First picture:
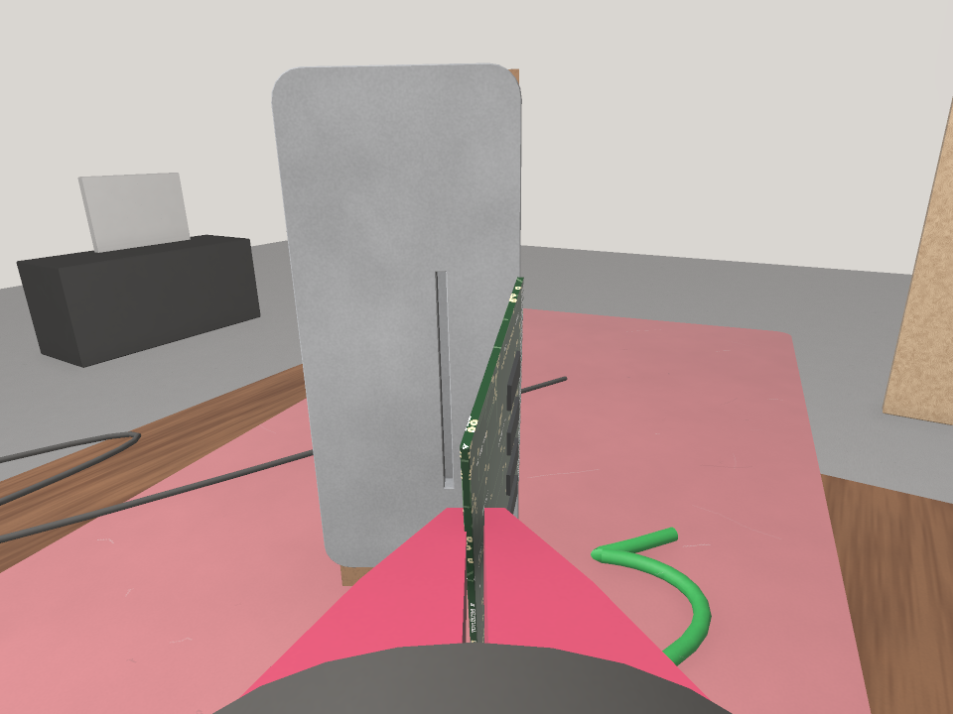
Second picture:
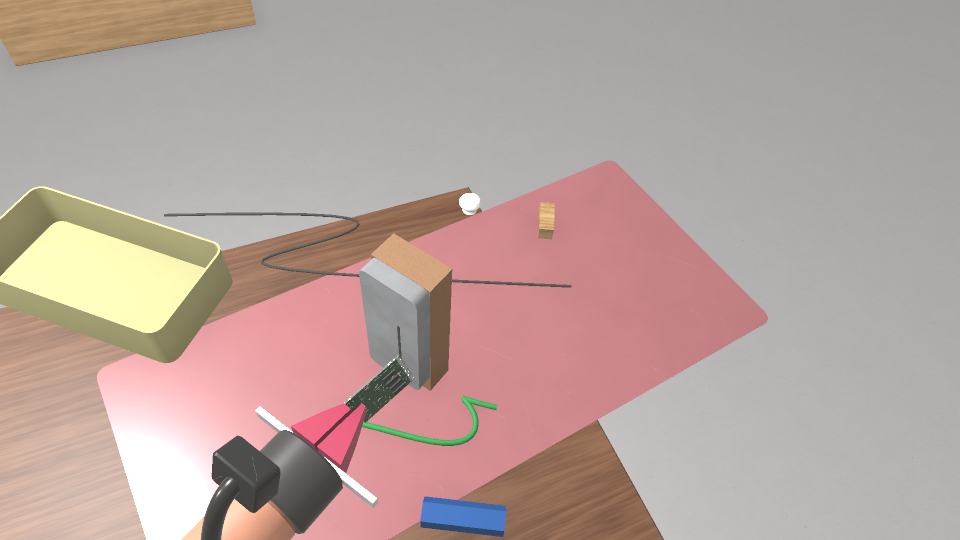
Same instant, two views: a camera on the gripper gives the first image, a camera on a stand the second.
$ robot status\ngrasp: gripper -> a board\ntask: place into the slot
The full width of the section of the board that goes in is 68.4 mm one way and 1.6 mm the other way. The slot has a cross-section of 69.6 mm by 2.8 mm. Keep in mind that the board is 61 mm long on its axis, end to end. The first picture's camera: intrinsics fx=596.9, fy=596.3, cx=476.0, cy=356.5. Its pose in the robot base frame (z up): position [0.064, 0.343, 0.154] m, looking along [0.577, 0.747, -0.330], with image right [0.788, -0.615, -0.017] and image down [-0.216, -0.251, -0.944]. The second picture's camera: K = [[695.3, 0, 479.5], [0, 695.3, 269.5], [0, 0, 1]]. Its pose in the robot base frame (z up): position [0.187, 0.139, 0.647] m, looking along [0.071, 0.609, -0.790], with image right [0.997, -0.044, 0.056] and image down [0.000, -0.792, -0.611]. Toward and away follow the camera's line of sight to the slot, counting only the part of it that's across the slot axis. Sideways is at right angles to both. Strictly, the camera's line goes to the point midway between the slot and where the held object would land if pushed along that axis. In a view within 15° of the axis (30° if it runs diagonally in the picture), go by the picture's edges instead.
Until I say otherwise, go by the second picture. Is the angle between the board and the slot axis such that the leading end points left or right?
right
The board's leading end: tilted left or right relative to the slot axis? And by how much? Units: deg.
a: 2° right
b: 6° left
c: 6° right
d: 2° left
c
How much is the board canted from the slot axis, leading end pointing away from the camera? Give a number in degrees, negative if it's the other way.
-19
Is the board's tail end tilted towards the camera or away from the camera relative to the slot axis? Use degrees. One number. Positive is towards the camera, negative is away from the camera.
-19
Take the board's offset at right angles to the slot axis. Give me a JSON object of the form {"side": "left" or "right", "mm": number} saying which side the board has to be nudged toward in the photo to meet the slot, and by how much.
{"side": "left", "mm": 17.6}
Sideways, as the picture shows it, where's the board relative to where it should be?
Too far right
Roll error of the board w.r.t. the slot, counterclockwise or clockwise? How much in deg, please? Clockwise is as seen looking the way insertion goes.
clockwise, 1°
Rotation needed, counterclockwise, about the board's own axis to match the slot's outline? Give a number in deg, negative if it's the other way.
1
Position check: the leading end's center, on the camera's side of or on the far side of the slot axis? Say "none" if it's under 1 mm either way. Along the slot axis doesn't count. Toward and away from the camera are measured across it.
camera's side
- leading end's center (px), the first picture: (518, 389)
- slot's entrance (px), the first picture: (445, 387)
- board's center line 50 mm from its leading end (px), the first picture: (481, 535)
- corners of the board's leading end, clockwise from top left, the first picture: (517, 281), (523, 281), (519, 475), (514, 474)
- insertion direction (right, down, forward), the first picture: [0.00, -0.33, 0.94]
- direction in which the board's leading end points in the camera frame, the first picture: [0.21, -0.56, 0.80]
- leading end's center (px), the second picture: (406, 367)
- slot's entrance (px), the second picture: (399, 346)
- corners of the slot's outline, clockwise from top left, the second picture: (397, 325), (399, 327), (402, 366), (399, 364)
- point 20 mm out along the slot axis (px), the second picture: (385, 361)
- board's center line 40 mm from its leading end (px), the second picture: (373, 397)
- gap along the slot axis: 1.48 cm
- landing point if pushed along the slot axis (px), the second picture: (417, 355)
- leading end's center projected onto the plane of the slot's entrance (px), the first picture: (515, 370)
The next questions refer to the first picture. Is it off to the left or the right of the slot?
right
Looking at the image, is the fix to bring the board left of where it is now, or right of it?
The fix is to bring it left.
